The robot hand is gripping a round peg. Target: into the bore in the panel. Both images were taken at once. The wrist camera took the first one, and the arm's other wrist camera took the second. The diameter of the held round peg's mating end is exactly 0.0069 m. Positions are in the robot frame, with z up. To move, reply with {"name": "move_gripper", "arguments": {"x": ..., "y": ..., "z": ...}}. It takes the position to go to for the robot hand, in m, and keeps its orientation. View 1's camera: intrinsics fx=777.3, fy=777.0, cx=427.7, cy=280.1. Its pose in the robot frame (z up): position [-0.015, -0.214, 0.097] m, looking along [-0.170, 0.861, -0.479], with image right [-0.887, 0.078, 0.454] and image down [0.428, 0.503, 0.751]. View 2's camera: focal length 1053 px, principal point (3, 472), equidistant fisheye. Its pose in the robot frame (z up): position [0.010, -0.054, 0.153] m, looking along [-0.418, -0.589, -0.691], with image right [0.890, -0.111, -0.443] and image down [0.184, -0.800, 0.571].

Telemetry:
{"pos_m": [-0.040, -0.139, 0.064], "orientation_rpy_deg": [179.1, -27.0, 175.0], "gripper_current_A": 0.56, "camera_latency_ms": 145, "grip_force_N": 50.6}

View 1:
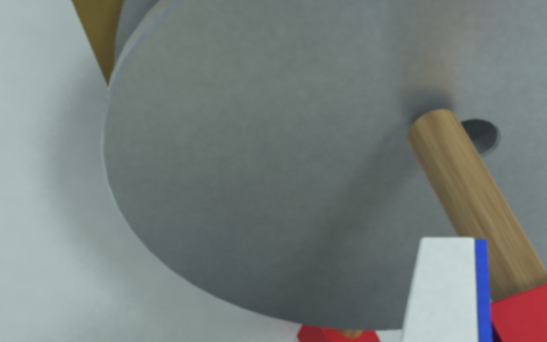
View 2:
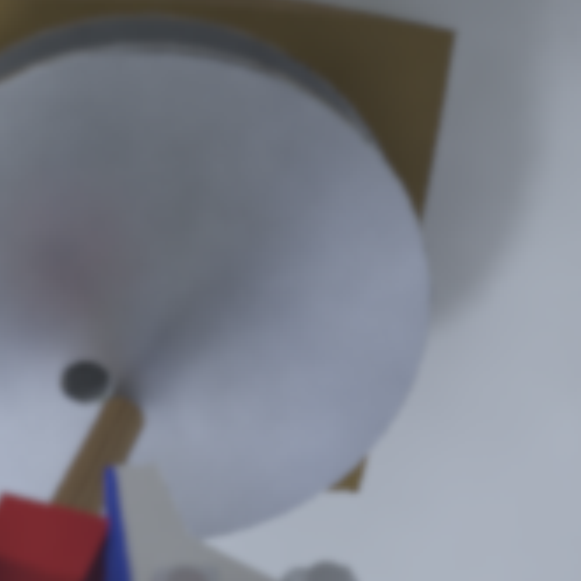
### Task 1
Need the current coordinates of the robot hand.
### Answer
[-0.040, -0.139, 0.064]
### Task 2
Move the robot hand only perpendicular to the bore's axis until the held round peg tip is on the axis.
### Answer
{"name": "move_gripper", "arguments": {"x": -0.045, "y": -0.134, "z": 0.066}}
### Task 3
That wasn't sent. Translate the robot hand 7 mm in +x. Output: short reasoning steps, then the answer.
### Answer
Now at [-0.040, -0.139, 0.064]
Move by [0.007, 0.000, 0.000]
x: -0.040 + 0.007 = -0.033
y: -0.139 + 0.000 = -0.139
z: 0.064 + 0.000 = 0.064
So: {"name": "move_gripper", "arguments": {"x": -0.033, "y": -0.139, "z": 0.064}}
